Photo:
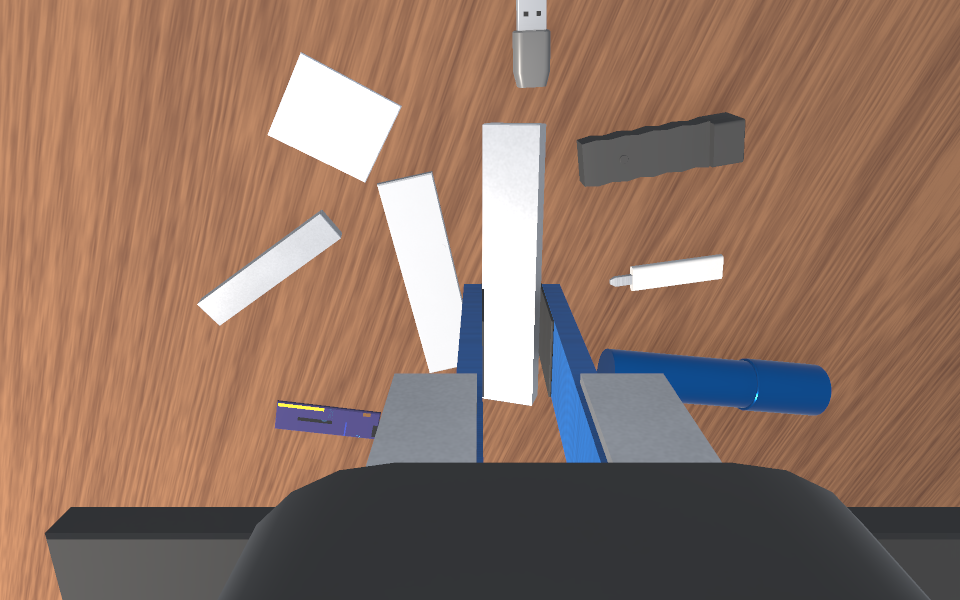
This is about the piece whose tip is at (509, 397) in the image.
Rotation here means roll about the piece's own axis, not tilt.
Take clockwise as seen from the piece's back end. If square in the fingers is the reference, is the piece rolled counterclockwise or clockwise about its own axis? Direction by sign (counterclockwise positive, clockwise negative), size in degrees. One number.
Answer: -19

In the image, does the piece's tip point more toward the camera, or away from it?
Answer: Away
